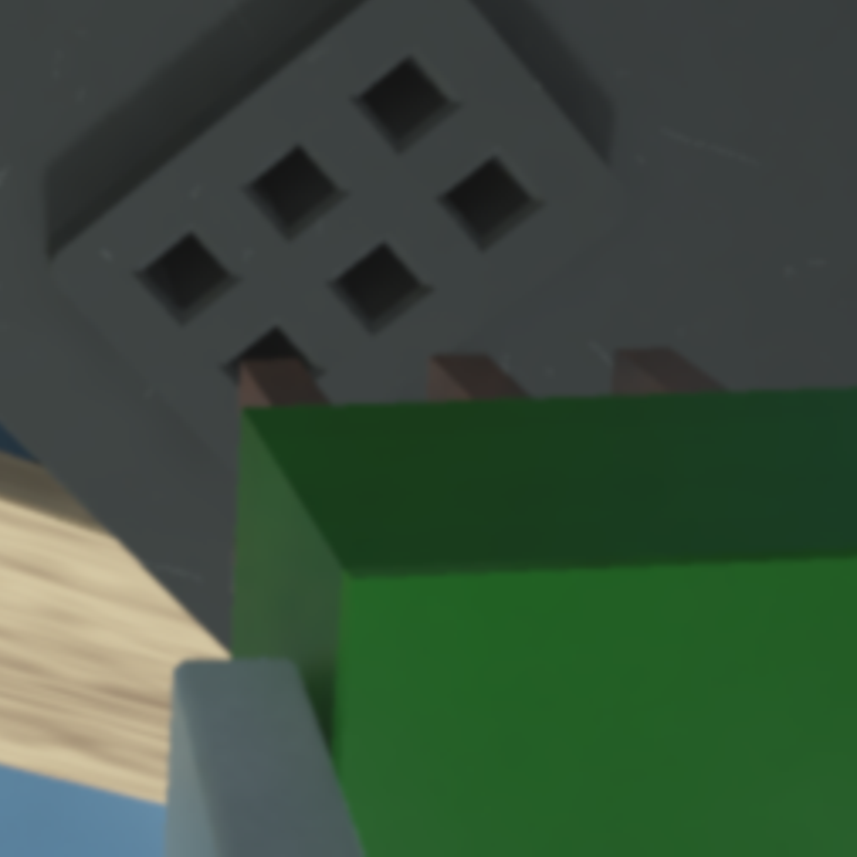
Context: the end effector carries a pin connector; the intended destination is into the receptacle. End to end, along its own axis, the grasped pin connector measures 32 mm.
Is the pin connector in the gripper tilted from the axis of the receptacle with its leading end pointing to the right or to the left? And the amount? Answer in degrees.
4 deg left

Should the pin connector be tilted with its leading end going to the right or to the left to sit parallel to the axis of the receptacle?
right

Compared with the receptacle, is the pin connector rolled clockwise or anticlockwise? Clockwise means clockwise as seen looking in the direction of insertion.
clockwise

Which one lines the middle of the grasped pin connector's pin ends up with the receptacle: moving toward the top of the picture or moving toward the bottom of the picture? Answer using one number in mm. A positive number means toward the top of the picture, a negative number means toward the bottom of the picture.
+0.7

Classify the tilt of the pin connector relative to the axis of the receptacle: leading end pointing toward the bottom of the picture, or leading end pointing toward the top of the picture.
down
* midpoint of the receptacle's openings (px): (338, 237)
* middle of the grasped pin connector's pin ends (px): (449, 469)
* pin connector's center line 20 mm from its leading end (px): (611, 657)
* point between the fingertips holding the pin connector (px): (687, 753)
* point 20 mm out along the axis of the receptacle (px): (409, 342)
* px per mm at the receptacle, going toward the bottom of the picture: 10.7
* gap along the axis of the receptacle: 36.4 mm
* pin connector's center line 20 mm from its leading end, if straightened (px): (581, 680)
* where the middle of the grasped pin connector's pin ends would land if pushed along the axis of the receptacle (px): (309, 245)
